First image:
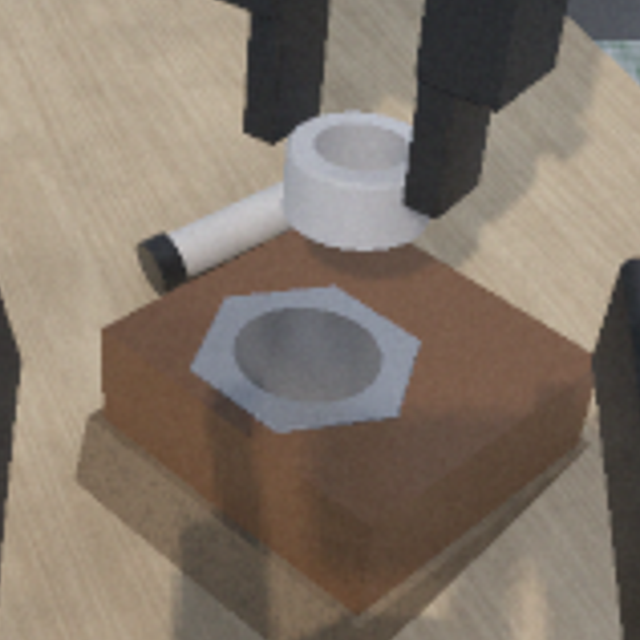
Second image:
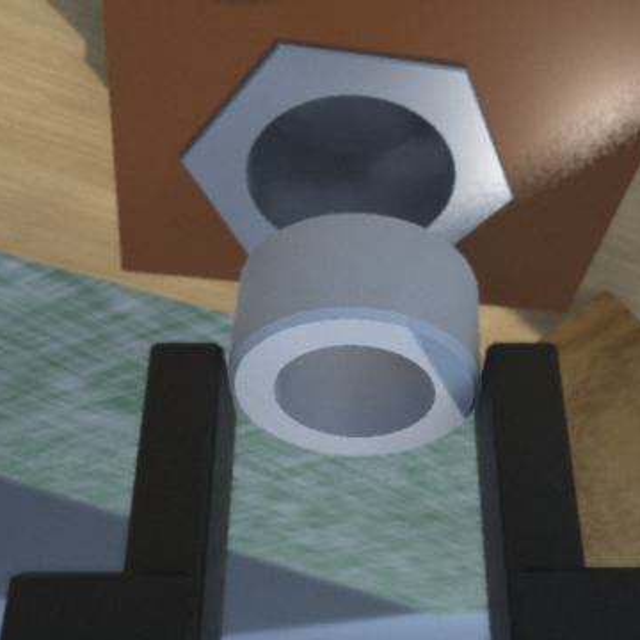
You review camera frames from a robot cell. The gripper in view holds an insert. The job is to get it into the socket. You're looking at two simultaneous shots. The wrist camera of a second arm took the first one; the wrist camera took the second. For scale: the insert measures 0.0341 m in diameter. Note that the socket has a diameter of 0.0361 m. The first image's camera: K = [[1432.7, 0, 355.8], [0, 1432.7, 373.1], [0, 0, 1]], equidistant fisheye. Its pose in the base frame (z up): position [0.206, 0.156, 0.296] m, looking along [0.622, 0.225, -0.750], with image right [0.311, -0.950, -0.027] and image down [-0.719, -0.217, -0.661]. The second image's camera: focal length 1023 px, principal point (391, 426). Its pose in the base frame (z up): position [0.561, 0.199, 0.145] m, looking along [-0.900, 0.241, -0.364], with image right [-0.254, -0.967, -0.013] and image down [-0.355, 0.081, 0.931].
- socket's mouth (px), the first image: (307, 353)
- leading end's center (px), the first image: (356, 208)
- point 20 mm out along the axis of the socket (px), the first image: (315, 286)
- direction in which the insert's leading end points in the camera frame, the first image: [-0.08, 0.78, 0.63]
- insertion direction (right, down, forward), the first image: [-0.11, 0.76, 0.64]
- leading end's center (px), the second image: (358, 298)
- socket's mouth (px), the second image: (351, 180)
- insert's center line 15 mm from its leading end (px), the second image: (355, 384)
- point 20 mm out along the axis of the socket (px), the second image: (351, 268)
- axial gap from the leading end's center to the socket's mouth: 36 mm
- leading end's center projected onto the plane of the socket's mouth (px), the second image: (357, 125)
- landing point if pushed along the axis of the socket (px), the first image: (339, 332)

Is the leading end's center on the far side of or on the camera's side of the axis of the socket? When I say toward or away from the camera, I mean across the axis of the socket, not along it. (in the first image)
far side

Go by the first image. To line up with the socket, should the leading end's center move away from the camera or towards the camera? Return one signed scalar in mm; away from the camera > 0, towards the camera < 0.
-10

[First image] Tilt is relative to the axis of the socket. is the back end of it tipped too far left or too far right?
left

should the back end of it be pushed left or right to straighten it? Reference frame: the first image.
right

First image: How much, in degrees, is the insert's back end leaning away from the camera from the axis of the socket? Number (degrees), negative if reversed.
1.1

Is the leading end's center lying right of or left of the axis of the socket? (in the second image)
right
